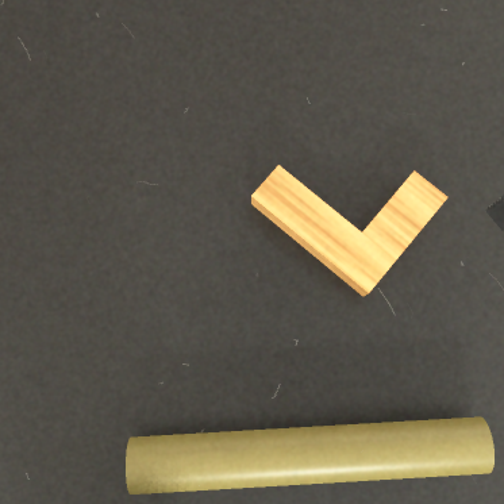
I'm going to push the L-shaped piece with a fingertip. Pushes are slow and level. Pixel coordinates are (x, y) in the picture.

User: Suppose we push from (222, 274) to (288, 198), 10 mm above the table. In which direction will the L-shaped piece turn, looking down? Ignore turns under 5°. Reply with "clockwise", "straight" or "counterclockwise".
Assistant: clockwise
